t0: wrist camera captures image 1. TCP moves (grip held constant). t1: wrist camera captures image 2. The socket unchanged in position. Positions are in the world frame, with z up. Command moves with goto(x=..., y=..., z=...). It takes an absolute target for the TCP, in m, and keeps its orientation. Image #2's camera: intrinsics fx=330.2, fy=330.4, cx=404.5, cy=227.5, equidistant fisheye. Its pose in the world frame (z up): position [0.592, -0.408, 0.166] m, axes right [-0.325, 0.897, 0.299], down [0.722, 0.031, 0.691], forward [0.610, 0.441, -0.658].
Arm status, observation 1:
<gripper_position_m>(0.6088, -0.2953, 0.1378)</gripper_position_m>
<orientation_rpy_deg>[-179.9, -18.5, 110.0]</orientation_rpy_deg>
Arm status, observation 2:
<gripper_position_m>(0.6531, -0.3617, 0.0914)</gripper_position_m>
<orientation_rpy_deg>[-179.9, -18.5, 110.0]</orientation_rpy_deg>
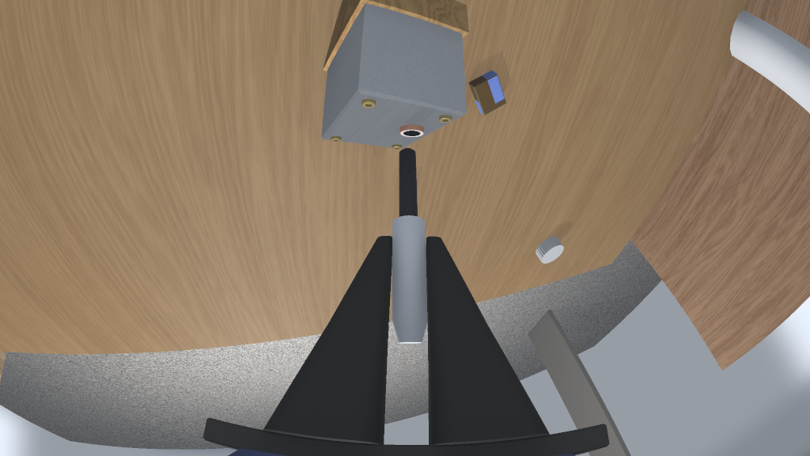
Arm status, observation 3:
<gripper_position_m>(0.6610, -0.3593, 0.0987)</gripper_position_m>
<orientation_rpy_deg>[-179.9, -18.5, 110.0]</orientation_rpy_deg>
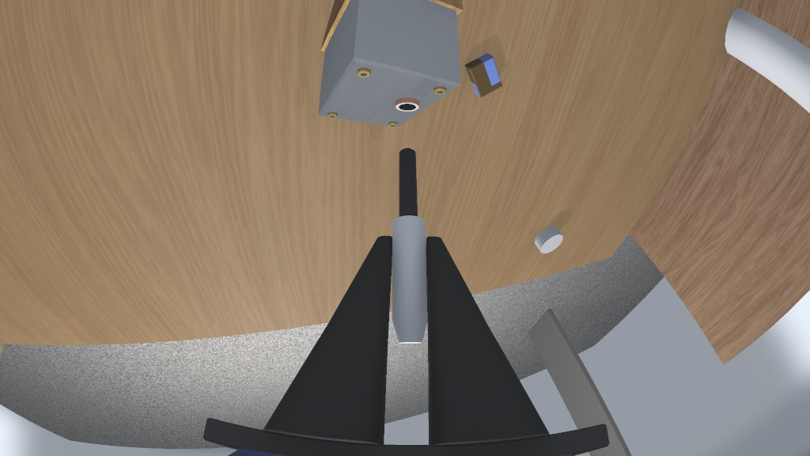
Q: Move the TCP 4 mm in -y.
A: goto(x=0.6610, y=-0.3633, z=0.0987)
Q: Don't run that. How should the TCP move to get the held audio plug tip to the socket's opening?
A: goto(x=0.6486, y=-0.3588, z=0.0839)
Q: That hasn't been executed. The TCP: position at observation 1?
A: (0.6088, -0.2953, 0.1378)
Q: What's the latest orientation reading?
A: [-179.9, -18.5, 110.0]
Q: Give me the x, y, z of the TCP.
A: (0.6610, -0.3593, 0.0987)
